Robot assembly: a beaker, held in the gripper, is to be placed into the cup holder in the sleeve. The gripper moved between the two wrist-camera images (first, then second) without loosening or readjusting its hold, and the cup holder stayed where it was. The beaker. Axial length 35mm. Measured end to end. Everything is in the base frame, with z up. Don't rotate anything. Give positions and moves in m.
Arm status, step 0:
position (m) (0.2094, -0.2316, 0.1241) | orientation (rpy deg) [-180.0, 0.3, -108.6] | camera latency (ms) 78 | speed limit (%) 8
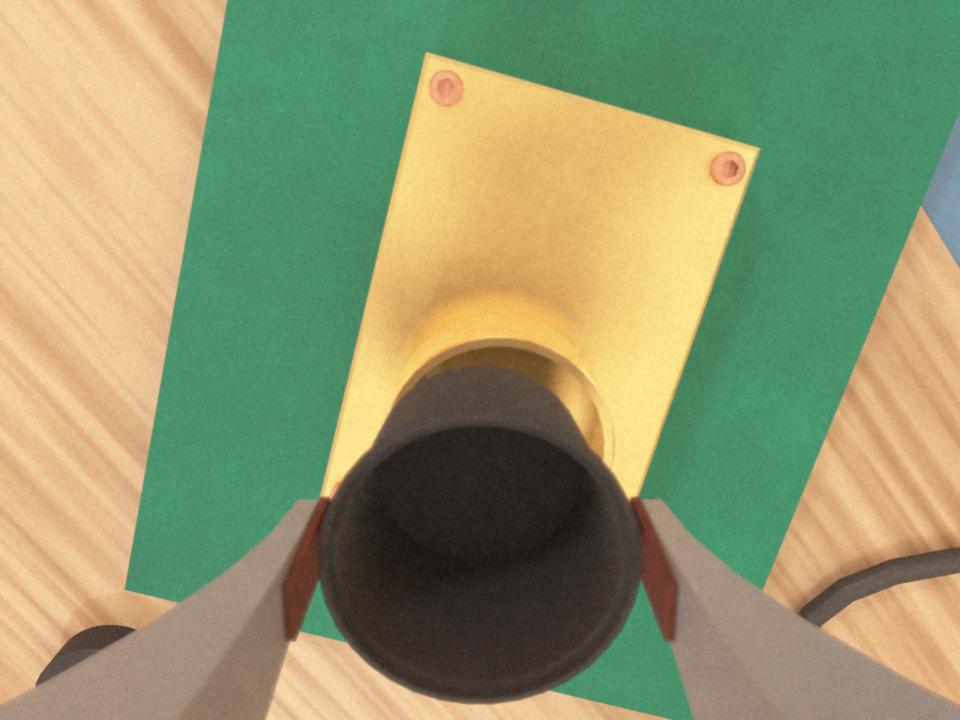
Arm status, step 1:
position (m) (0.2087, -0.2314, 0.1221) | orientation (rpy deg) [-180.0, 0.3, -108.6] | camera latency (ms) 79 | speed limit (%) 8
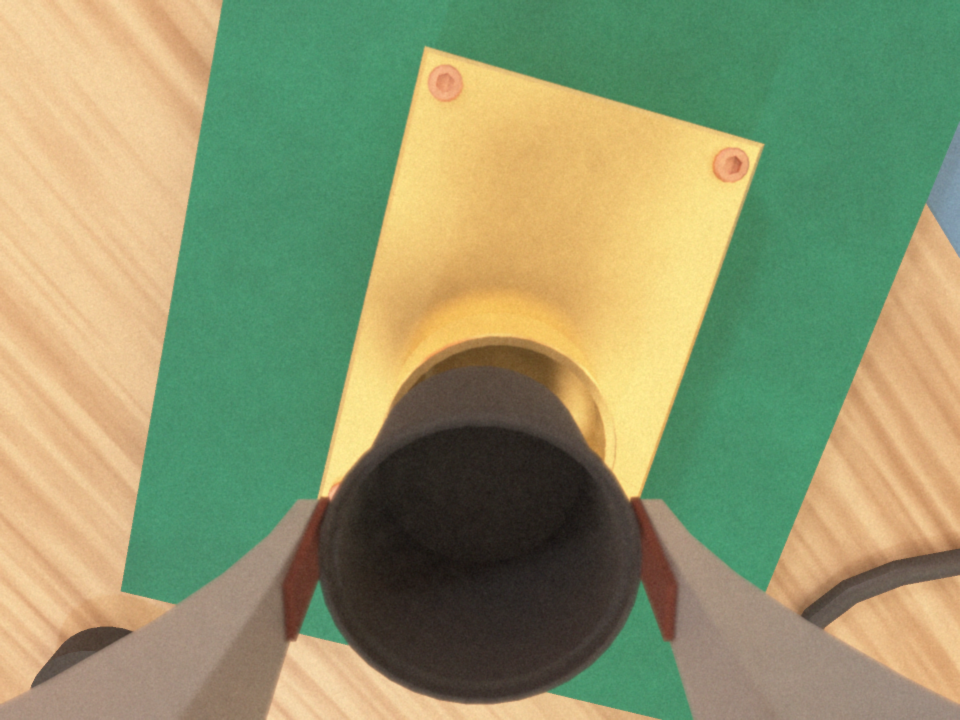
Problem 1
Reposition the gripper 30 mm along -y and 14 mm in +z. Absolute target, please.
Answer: (0.2087, -0.2614, 0.1361)

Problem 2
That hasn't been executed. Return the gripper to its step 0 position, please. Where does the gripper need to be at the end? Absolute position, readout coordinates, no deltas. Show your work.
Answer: Now at (0.2087, -0.2314, 0.1221)
Move by (0.0007, -0.0002, 0.0020)
x: 0.2087 + 0.0007 = 0.2094
y: -0.2314 - 0.0002 = -0.2316
z: 0.1221 + 0.0020 = 0.1241
=> (0.2094, -0.2316, 0.1241)
